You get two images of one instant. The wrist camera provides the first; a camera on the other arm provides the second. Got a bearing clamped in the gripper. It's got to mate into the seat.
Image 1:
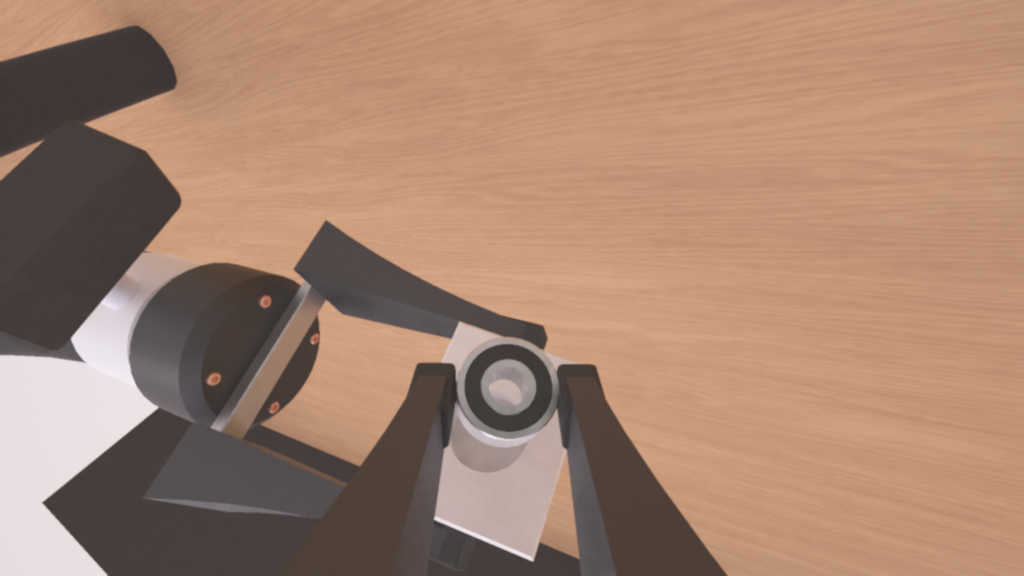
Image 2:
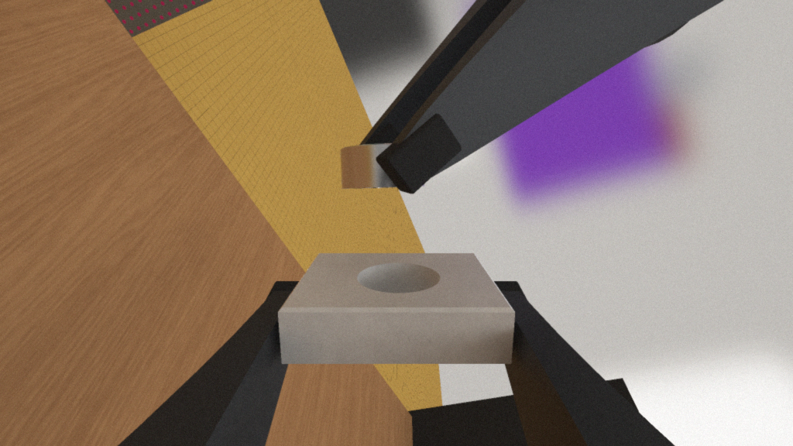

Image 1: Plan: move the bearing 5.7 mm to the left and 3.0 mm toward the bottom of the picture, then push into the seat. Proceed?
Not yet. Tilt the bearing's rear end 8° to the left, pivoting on its leading end. Then make that move, and slide it straight in.
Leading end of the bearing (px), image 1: [503, 397]
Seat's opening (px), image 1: [488, 428]
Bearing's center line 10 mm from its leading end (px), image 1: [507, 388]
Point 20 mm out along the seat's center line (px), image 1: [484, 415]
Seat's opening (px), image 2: [398, 276]
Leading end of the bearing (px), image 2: [383, 187]
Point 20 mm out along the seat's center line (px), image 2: [398, 215]
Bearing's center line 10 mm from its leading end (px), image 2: [382, 155]
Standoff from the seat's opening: 28.4 mm
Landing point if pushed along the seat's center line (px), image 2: [384, 271]
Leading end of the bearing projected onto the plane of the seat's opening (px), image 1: [505, 418]
